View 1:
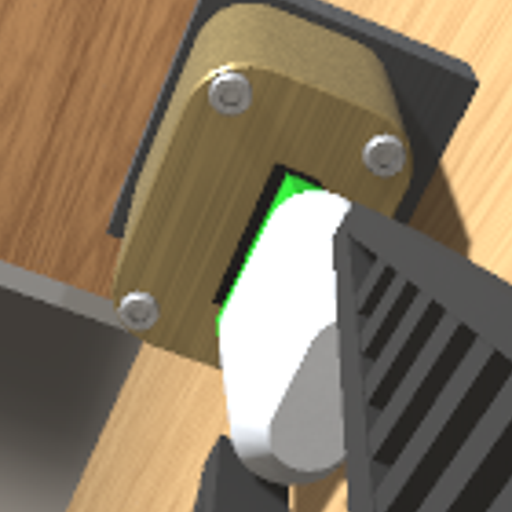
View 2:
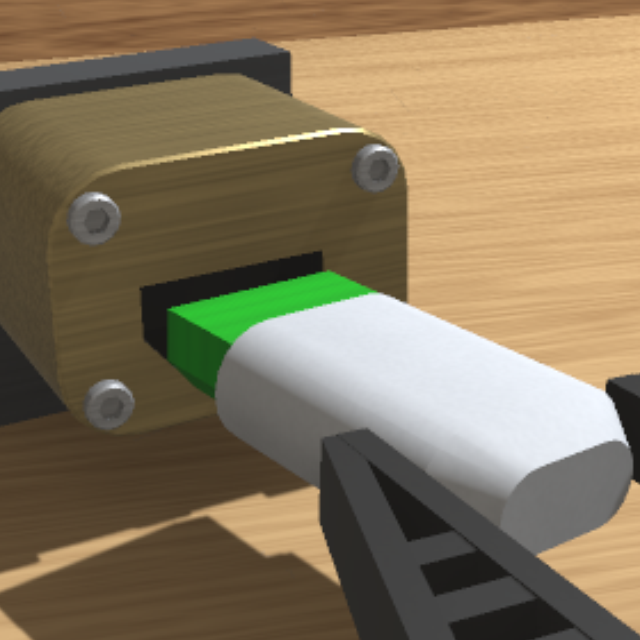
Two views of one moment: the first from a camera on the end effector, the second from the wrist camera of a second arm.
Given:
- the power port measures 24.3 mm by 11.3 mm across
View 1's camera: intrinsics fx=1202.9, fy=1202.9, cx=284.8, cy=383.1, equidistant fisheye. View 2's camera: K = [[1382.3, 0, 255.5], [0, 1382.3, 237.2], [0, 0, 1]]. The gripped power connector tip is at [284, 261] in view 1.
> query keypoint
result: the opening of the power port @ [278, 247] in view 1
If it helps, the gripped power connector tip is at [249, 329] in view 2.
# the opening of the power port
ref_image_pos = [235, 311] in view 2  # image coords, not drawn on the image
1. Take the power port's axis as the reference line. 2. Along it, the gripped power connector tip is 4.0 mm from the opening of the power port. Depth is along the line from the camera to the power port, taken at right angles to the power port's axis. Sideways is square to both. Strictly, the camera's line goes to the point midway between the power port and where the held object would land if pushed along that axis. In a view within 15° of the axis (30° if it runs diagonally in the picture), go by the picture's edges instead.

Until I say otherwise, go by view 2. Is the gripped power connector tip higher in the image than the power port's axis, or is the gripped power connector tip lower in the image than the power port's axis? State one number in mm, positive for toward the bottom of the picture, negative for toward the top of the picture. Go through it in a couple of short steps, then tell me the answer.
Leading end at [249, 329], power port at [235, 311]
Gap along the axis ≈ 4.0 mm
Pushed straight in, it lands at [235, 318]
Its miss has a component of 5.7 px toward the bottom of the picture
Scale that way ≈ 8.19 px/mm
Offset = 5.7 / 8.19 = 0.7 mm
So: 0.7
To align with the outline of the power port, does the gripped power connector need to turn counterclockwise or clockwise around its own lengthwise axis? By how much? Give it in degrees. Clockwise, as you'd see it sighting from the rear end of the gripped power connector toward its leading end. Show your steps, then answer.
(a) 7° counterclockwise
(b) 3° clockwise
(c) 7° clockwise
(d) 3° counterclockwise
Across its leading end, its midline runs from [249, 370] to [250, 288]
Matched to the power port, that would run from [251, 369] to [248, 288]
So it's rolled about 3° clockwise
So: d
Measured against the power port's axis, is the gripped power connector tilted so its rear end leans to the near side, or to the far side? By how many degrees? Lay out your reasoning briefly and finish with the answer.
If it were straight, the gripped power connector would be seen about 33° from end-on
It's seen about 42° from end-on
Its rear end leans 42 - 33 = 9° to the far side, so its leading end points to the near side
So: 9° to the far side
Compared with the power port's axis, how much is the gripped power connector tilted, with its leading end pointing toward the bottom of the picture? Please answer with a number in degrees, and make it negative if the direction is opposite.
7
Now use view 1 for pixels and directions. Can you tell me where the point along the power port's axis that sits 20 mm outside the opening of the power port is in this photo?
[279, 311]
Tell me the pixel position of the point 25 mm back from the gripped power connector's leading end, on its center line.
[303, 318]
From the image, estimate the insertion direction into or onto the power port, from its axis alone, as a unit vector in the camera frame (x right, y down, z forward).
[-0.01, -0.52, 0.85]
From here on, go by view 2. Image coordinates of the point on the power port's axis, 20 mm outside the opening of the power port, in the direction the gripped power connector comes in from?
[312, 371]
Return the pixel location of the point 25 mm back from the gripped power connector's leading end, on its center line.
[387, 402]
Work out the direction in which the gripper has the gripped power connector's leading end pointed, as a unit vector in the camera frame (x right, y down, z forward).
[-0.59, -0.26, 0.77]
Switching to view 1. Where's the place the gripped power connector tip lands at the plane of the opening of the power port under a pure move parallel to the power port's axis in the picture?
[283, 250]
